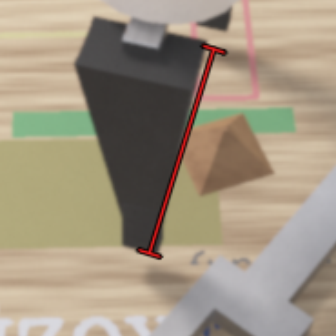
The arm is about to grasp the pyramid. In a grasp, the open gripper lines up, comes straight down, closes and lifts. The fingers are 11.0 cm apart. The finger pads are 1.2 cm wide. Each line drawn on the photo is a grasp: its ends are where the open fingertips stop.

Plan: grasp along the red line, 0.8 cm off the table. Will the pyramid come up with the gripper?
No.
